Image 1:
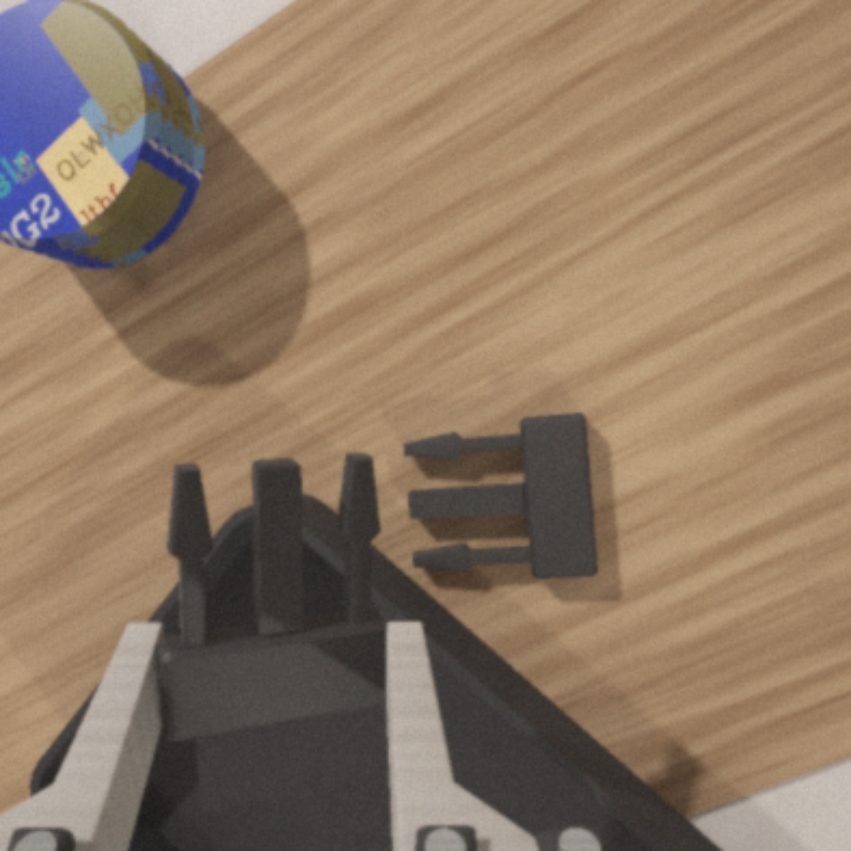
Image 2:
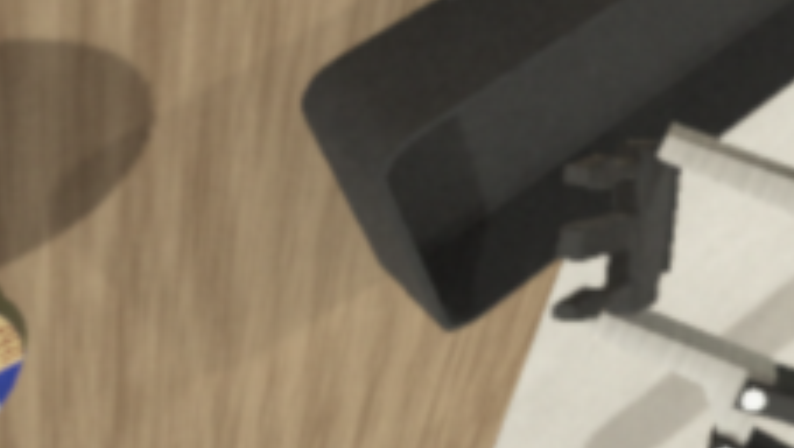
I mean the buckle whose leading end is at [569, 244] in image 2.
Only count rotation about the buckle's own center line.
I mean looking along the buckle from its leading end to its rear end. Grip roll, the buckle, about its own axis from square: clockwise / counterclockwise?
Counterclockwise

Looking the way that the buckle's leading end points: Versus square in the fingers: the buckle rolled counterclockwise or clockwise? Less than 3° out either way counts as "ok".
Clockwise

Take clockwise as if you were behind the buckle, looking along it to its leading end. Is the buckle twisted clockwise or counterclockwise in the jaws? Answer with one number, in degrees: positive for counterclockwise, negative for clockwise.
-19.2
